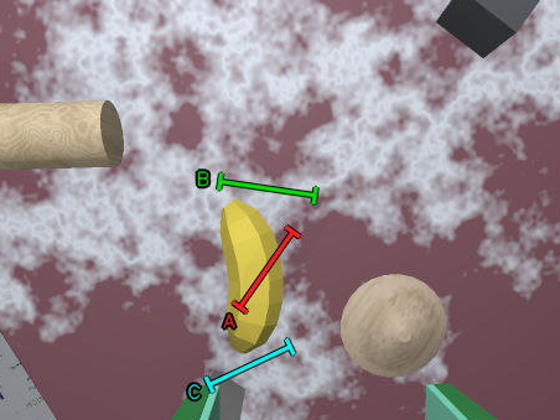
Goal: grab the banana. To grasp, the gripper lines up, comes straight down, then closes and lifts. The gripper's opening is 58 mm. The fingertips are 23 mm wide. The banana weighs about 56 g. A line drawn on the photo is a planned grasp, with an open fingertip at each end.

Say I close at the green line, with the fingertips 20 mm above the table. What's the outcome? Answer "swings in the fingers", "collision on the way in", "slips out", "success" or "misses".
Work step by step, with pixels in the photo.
Open fingertips: [220, 181] and [314, 195]
Way in: clear.
Between the pads: nothing. They close 5 mm to the side of it.
Answer: misses
